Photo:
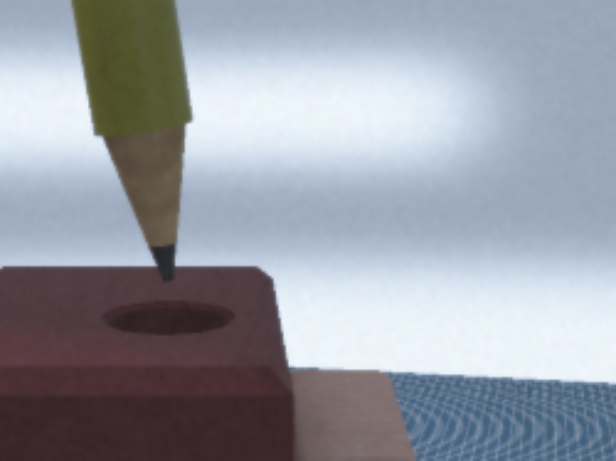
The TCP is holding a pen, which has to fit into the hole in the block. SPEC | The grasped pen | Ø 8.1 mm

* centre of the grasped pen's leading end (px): (168, 280)
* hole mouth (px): (168, 316)
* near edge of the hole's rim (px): (168, 332)
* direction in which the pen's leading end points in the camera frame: [0.14, 0.97, 0.20]
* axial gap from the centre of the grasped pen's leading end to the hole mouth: 6 mm
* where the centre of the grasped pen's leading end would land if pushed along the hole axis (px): (168, 352)
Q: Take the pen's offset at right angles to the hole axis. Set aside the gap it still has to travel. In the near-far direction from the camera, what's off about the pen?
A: It's too near the camera.
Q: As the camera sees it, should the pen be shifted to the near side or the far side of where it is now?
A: the far side
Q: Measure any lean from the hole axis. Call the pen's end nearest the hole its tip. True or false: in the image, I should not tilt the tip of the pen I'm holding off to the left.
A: False
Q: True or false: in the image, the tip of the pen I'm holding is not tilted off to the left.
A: True
